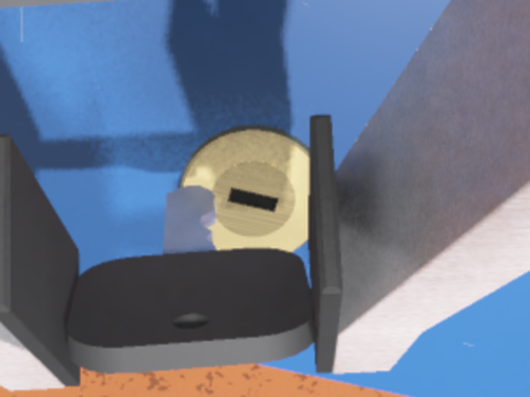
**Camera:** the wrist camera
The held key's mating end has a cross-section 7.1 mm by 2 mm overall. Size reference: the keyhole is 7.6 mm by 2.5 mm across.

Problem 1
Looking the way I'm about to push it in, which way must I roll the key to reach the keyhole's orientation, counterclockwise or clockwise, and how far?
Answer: Clockwise, 18°.
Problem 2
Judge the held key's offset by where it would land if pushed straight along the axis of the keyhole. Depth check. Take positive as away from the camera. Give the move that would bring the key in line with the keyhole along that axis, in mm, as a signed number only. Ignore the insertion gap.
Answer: +5.2
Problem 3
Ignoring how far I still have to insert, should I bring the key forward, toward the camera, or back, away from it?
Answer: I should bring it back.
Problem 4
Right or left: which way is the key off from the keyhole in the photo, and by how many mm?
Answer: Left, 9.2 mm
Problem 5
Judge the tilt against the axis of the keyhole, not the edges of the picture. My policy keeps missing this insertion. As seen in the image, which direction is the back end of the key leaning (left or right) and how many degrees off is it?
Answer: Right, 2 degrees
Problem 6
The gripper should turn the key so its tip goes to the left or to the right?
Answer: So the tip goes to the right.
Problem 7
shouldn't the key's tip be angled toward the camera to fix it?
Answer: yes
